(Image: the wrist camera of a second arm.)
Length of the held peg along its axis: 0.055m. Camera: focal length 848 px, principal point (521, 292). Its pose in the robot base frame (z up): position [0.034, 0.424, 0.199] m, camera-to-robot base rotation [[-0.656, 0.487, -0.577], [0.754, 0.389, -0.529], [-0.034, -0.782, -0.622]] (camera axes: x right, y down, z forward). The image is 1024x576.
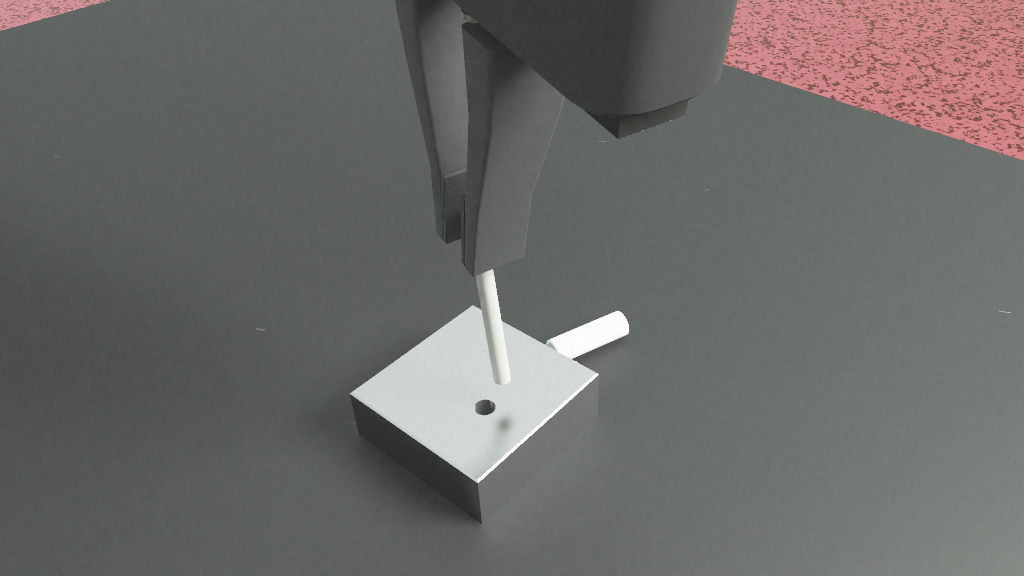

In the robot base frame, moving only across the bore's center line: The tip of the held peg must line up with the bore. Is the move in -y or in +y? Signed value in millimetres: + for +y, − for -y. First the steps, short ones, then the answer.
Move right ≈ -5.7 mm, along [-0.71, 0.70, 0.00]
Move away from the camera ≈ -1.3 mm, along [-0.70, -0.71, 0.00]
y: -5.7 × 0.7 + -1.3 × -0.71 = -3.1 mm
=> -3.1
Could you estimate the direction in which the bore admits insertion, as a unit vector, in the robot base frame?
[0.00, 0.00, -1.00]
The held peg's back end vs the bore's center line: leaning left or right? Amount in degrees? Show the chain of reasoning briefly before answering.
Lower end at (502, 379)
30 mm back along its center line: (487, 289)
If it were straight, that would be at (497, 298)
The difference has a component of 9.0 px left
At about 3.73 px/mm, that's 9.0 / 3.73 = 2.4 mm
Its back end leans asin(2.4 / 30) = 5° that way, so its lower end points right
=> left, 5°
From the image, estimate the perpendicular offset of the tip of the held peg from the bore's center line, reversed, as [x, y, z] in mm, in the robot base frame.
[5.0, -3.0, 0.0]
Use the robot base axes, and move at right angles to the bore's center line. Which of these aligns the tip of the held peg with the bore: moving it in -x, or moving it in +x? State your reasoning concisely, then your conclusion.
Move right ≈ -5.7 mm, along [-0.71, 0.70, 0.00]
Move away from the camera ≈ -1.3 mm, along [-0.70, -0.71, 0.00]
x: -5.7 × -0.71 + -1.3 × -0.7 = 5.0 mm
=> +x
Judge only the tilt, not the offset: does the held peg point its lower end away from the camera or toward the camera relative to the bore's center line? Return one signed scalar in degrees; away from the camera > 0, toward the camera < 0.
-10
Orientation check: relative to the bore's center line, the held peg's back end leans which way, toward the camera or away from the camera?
away
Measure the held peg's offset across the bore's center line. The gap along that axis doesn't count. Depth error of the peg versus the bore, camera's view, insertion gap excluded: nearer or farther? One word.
farther
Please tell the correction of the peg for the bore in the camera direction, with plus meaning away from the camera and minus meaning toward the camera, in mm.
-1.3 mm
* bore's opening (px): (484, 407)
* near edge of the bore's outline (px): (485, 415)
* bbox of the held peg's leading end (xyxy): [494, 374, 510, 384]
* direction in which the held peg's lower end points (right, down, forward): [0.13, 0.87, 0.48]
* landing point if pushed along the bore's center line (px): (503, 402)
